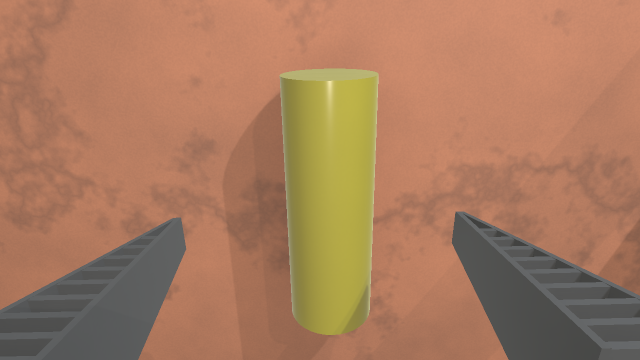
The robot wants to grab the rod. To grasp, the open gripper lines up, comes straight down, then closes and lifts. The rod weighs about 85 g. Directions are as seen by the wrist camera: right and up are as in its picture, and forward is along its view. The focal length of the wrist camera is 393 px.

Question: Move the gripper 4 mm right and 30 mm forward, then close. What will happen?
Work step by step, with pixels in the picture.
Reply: Open fingertips: (220, 222) and (438, 217)
Their height above the table: 21 mm
Way in: clear.
The fingers overlap it by 13 mm from their tips.
Width at the pads: 32 mm
Once gripped, the pads press on it about 15° from head-on.
Weight: about 85 g
Center of mass: (329, 204), 5 mm horizontally from the middle of where it's gripped
The pads can hold that.
Answer: It's held firmly, and lifts cleanly.

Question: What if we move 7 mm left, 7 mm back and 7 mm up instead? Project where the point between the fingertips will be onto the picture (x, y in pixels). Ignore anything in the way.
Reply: (296, 211)
